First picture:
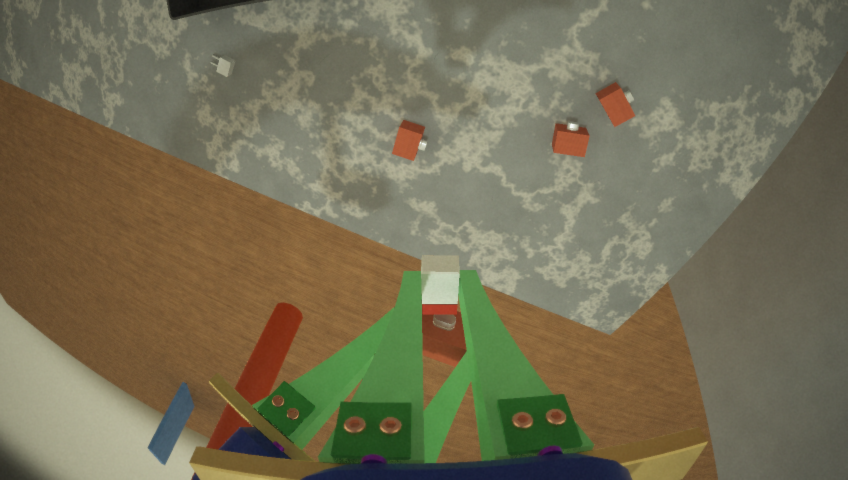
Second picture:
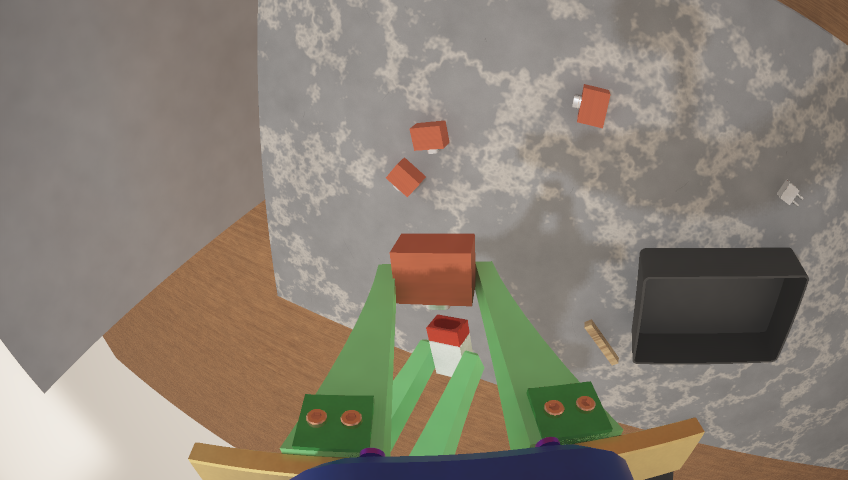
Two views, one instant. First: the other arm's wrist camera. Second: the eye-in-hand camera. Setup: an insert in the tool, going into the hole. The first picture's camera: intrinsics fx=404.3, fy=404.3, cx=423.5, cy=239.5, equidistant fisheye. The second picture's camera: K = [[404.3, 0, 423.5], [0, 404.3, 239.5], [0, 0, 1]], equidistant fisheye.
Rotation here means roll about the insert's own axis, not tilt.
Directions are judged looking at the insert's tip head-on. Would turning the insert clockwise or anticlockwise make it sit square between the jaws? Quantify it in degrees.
13° clockwise
